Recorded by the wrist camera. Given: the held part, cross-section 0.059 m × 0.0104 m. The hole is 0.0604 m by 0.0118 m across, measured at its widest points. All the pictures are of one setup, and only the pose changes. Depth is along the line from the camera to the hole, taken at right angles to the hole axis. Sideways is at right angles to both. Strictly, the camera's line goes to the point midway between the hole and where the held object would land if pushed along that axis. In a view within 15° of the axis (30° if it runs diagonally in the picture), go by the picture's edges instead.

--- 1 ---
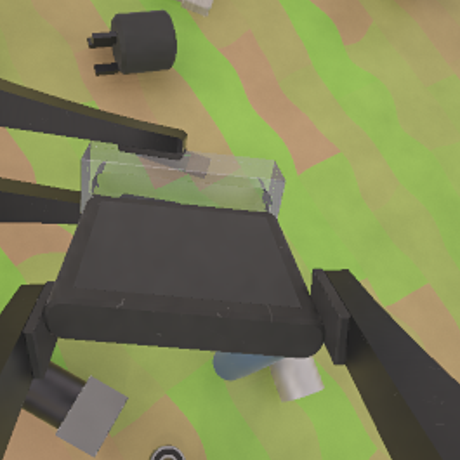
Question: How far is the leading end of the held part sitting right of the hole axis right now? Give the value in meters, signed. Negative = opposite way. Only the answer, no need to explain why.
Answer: +0.0001
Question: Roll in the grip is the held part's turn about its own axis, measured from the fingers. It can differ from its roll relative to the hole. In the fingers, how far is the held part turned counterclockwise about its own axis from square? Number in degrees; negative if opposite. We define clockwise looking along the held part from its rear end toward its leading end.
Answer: -9
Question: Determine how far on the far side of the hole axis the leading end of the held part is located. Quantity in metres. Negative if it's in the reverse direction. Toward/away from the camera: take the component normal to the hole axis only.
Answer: 0.0000
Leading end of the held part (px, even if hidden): [182, 218]
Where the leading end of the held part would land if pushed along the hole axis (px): [181, 197]
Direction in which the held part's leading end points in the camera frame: [-0.01, -0.49, 0.87]

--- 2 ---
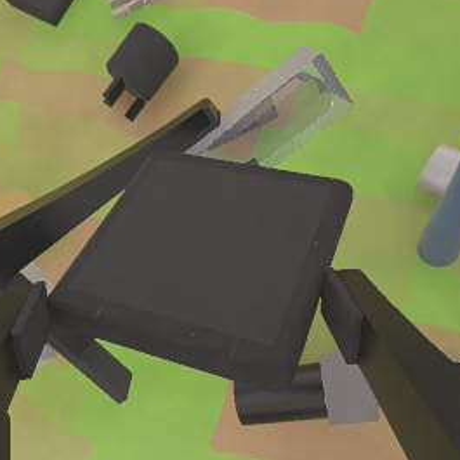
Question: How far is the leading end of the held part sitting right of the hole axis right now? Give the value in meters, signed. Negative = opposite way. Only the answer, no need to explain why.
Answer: -0.0031
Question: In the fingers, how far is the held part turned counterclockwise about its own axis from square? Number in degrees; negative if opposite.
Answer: +5
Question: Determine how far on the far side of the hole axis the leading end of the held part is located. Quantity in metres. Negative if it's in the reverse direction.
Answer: 0.0000
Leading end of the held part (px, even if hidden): [246, 176]
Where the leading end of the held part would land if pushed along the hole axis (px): [237, 158]
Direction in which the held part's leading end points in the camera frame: [0.39, -0.72, 0.57]

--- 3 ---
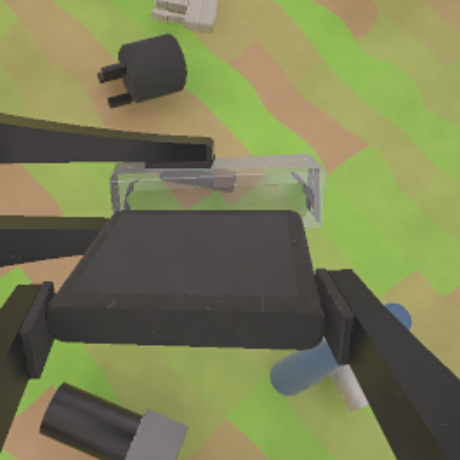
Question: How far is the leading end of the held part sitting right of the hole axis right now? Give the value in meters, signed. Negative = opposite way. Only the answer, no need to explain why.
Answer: -0.0053
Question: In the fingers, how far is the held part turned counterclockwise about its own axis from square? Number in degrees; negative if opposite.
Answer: 0
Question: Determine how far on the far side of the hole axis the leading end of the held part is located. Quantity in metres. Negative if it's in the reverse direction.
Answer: +0.0025
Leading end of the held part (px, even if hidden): [204, 225]
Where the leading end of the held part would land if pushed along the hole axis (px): [203, 216]
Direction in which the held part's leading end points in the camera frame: [0.13, -0.45, 0.89]

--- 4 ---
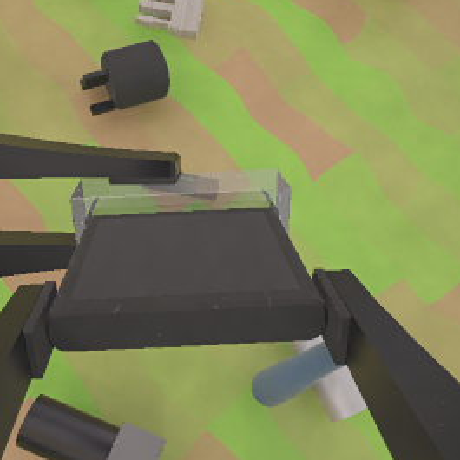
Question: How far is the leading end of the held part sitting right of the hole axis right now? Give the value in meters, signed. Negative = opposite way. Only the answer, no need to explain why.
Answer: 0.0000
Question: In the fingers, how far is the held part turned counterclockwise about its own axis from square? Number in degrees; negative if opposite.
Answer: 0
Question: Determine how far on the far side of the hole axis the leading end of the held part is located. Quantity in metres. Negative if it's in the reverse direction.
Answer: 0.0000
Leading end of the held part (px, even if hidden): [181, 226]
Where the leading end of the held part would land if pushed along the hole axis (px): [181, 223]
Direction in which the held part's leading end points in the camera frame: [-0.01, -0.44, 0.90]

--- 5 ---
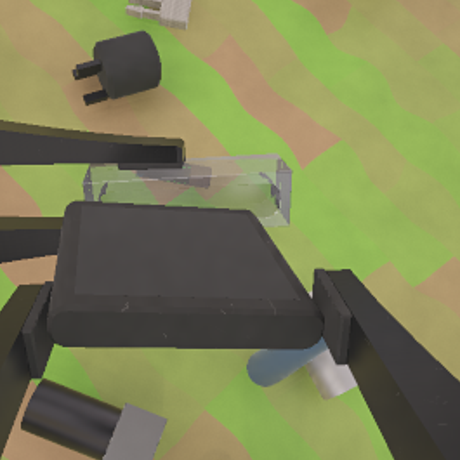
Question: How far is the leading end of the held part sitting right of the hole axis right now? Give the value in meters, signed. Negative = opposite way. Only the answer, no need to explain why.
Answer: -0.0088
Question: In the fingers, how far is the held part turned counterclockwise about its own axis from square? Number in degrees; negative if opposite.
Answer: -9
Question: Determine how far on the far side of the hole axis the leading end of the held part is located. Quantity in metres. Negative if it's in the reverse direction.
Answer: -0.0011
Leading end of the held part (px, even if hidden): [162, 220]
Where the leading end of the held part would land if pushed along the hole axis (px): [161, 205]
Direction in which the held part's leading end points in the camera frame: [-0.13, -0.48, 0.87]

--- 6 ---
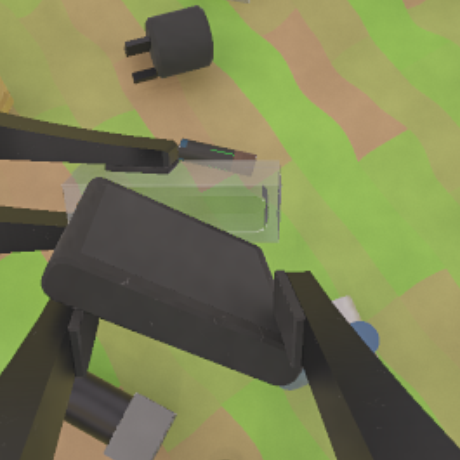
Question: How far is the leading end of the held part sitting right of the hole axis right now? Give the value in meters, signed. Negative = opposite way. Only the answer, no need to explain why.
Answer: +0.0030
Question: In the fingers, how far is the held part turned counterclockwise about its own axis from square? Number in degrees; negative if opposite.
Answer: -28
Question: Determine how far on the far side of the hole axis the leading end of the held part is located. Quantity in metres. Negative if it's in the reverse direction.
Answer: +0.0015
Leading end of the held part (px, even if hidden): [176, 226]
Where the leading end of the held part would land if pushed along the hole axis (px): [177, 221]
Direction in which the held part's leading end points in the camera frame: [-0.01, -0.44, 0.90]

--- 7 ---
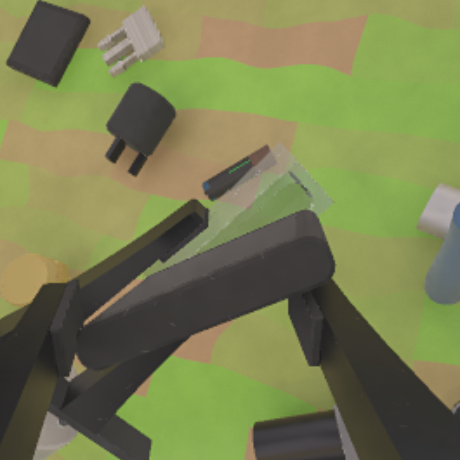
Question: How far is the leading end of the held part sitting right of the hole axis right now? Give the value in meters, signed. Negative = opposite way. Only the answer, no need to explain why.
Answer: -0.0019
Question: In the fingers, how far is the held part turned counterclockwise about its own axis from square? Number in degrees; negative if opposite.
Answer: +22
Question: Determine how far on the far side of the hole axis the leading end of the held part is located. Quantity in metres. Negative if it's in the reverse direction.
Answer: -0.0021
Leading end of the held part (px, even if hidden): [229, 258]
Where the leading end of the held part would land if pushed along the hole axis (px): [227, 250]
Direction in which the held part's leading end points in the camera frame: [0.21, -0.22, 0.95]

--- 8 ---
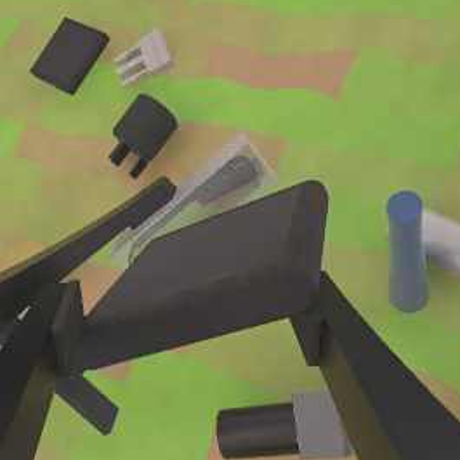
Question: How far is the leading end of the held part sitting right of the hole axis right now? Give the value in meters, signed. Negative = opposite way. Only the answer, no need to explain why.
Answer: +0.0135
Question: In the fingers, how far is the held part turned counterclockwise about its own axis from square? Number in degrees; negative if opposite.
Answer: +24
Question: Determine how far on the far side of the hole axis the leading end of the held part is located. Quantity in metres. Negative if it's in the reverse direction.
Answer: -0.0091
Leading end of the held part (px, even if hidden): [232, 225]
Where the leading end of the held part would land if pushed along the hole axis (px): [226, 194]
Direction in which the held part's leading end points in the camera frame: [0.28, -0.44, 0.85]
